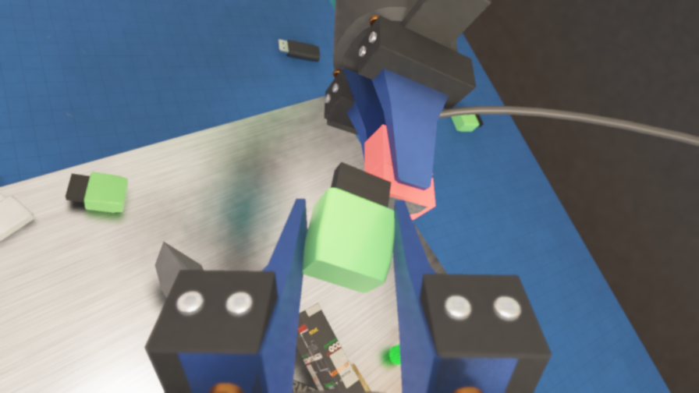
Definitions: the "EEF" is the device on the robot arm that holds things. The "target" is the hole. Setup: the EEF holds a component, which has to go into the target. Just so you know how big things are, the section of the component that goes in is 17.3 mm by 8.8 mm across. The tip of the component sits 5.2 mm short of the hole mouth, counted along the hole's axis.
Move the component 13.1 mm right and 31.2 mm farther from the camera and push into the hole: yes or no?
No. Tilt the component's tail end 8.3° right and 4.1° farther from the camera, pivoting on its leading end. Turn it 3.7° clockwise, as seen from its tail end. Then make that move, and push it straight in.
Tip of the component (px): [360, 178]
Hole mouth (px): [399, 206]
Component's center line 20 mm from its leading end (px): [350, 234]
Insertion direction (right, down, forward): [0.01, -0.88, 0.47]
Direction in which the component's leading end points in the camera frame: [0.16, -0.84, 0.51]
